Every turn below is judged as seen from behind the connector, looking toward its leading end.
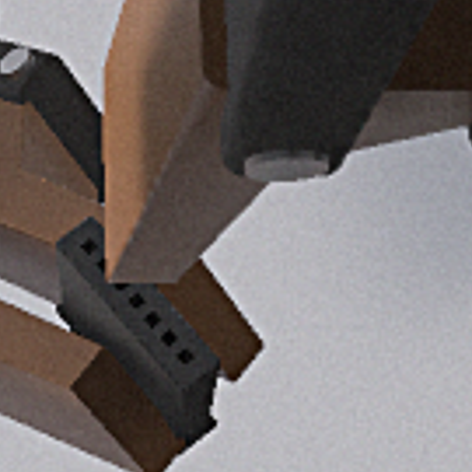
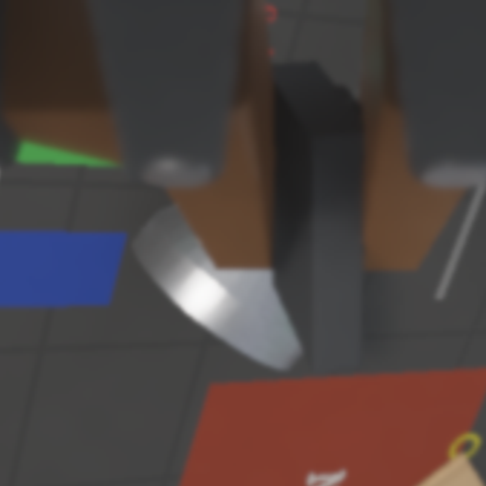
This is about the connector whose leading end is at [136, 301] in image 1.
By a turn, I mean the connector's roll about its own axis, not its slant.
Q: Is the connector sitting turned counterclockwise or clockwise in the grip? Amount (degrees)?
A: counterclockwise, 13°
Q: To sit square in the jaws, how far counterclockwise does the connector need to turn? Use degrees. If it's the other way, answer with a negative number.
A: -13
